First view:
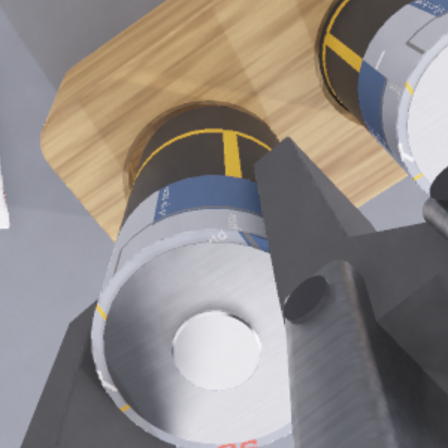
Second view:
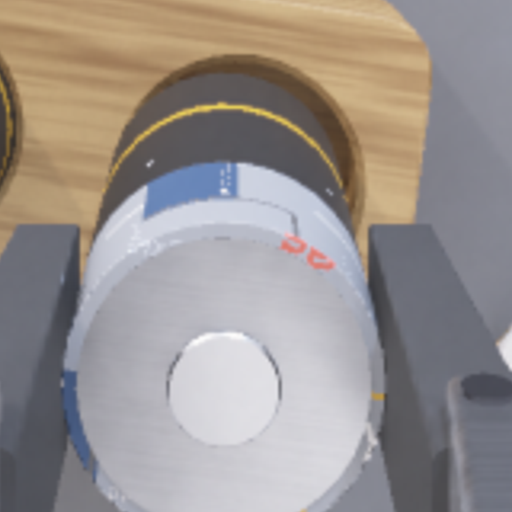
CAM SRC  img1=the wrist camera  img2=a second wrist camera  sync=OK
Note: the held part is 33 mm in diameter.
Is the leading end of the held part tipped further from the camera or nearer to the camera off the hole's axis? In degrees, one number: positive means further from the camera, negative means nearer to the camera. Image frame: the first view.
4

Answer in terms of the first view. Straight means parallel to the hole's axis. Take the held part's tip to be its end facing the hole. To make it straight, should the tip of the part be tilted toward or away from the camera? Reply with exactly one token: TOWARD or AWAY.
TOWARD

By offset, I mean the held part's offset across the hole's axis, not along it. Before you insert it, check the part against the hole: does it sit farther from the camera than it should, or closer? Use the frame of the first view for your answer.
Closer

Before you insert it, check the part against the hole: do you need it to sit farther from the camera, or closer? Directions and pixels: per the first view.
Farther

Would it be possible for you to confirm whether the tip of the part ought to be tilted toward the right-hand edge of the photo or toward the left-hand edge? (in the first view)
It ought to be tilted toward the left-hand edge.
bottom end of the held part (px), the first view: (213, 178)
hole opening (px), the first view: (205, 179)
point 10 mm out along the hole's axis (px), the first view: (210, 199)
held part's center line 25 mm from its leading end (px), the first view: (214, 228)
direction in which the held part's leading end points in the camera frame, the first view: [0.04, -0.23, 0.97]
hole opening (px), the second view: (238, 183)
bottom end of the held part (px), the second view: (224, 187)
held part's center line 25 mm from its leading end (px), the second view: (224, 252)
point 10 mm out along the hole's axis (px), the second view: (236, 199)
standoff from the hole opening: 0.0029 m
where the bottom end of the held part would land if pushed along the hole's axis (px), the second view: (224, 183)
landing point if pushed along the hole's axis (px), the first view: (212, 173)
